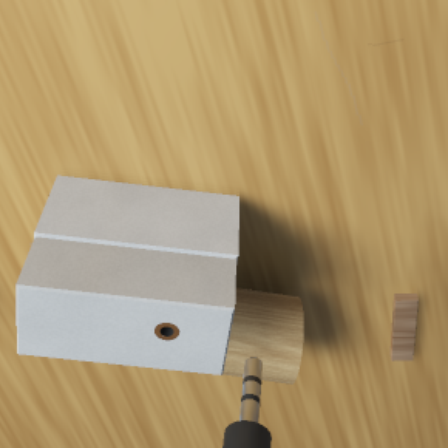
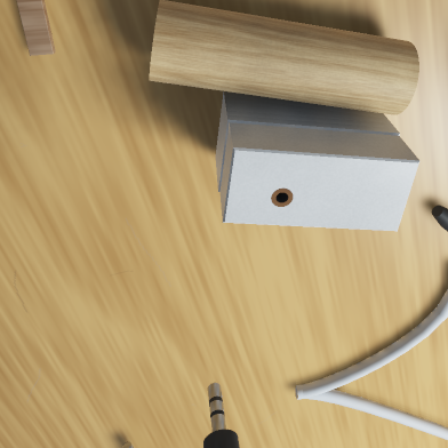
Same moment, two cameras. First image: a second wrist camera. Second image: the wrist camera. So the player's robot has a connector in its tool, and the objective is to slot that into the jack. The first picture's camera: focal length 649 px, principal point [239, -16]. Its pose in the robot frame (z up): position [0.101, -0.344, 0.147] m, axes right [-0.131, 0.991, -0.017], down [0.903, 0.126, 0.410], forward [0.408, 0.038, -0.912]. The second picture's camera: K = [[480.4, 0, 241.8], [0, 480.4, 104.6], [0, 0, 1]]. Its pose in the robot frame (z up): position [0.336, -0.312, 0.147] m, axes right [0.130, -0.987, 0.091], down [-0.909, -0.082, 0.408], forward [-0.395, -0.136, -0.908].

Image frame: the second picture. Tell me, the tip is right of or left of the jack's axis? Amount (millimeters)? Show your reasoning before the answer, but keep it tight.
Tip at [213, 385], jack at [282, 197]
Gap along the axis ≈ 32.9 mm
Pushed straight in, it lands at [210, 290]
Its miss has a component of 84.2 px left
Scale that way ≈ 3.21 px/mm
Offset = 84.2 / 3.21 = 26.2 mm
Answer: left, 26.2 mm
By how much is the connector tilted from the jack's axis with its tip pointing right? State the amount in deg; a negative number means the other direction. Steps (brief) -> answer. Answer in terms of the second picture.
Tip at [213, 385]
10 mm back along its center line: [218, 423]
If it were straight, that would be at [215, 424]
The difference has a component of 3.2 px right
At about 4.12 px/mm, that's 3.2 / 4.12 = 0.8 mm
Its back end leans asin(0.8 / 10) = 5° that way, so its tip points left
Answer: -5
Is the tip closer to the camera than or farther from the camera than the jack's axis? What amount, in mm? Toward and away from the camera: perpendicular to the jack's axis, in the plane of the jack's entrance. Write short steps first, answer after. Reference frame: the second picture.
The second picture: tip at [213, 385], jack at [282, 197]
The first picture: tip at [253, 360], jack at [166, 331]
Let g be the gap along the axis, d the offset away from the second picture's camera, and s the offset to the right in the second picture
s ≈ -26.2 mm
In the second picture it looks 41.8 mm out along the axis: 0.59 g + 0.8 d + 0.12 s = 41.8
In the first picture it looks 3.4 mm out along the axis: 0.8 g - 0.59 d + 0.15 s = 3.4
Solving: g = 32.8 mm, d = 32.0 mm
Answer: farther, 32.0 mm
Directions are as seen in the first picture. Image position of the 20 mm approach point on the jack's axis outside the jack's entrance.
[156, 407]
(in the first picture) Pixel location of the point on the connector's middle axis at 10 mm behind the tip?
[249, 412]
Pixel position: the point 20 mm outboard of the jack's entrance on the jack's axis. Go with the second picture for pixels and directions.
[294, 242]
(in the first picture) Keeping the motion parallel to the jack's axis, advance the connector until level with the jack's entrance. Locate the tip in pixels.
[253, 232]
